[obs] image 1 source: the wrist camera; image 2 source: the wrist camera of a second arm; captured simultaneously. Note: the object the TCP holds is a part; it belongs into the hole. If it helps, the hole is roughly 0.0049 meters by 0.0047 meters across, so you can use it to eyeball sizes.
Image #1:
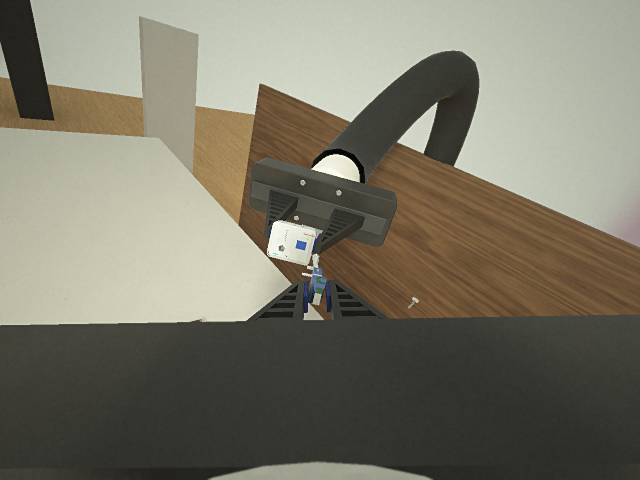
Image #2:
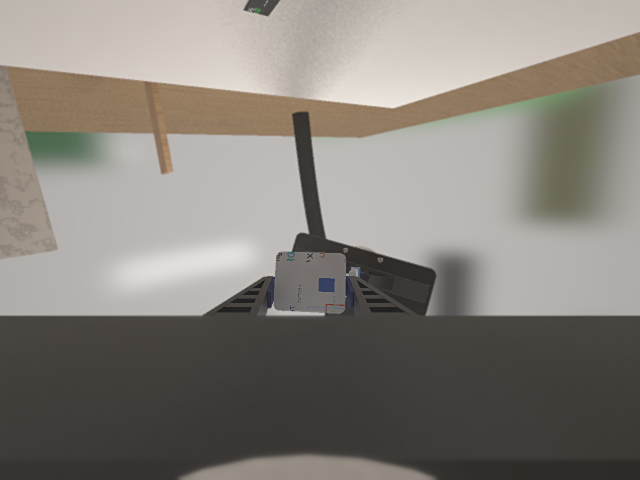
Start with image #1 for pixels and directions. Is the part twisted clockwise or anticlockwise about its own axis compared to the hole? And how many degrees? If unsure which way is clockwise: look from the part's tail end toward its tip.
Unclear from this view: probably between 13° clockwise and 15° anticlockwise. A closer look or another angle would help.

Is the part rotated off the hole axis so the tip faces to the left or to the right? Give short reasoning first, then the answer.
Tip at (315, 256)
50 mm back along its center line: (316, 280)
If it were straight, that would be at (309, 276)
The difference has a component of 6.9 px to the right
At about 1.99 px/mm, that's 6.9 / 1.99 = 3.5 mm
Its tail end leans asin(3.5 / 50) = 4° that way, so its tip points to the left
Answer: left

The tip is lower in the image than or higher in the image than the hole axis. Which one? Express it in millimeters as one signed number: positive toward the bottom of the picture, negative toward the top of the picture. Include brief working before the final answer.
Tip at (315, 256), hole at (281, 248)
Gap along the axis ≈ 0.9 mm
Pushed straight in, it lands at (315, 256)
Its miss has a component of 7.4 px toward the bottom of the picture
Scale that way ≈ 1.44 px/mm
Offset = 7.4 / 1.44 = 5.1 mm
Answer: +5.1

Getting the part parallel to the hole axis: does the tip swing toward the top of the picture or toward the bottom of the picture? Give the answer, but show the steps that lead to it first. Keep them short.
Tip at (315, 256)
50 mm back along its center line: (316, 280)
If it were straight, that would be at (309, 276)
The difference has a component of 3.7 px toward the bottom of the picture
At about 1.94 px/mm, that's 3.7 / 1.94 = 1.9 mm
Its tail end leans asin(1.9 / 50) = 2° that way, so its tip points toward the top of the picture
Answer: down
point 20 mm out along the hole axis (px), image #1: (275, 254)
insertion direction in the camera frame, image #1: [0.08, -0.14, 0.99]
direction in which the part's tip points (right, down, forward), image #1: [0.01, -0.18, 0.98]
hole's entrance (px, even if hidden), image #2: (302, 272)
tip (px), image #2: (352, 275)
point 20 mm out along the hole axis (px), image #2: (307, 273)
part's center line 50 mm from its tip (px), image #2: (355, 275)
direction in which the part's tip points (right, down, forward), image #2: [-0.18, -0.13, -0.97]
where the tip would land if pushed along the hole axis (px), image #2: (352, 274)

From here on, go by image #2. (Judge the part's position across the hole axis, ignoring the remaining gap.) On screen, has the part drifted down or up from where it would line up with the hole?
Down

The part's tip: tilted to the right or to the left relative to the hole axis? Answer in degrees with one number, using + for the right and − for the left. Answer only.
-4

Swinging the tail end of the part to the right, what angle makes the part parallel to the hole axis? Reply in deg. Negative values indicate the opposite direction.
-4
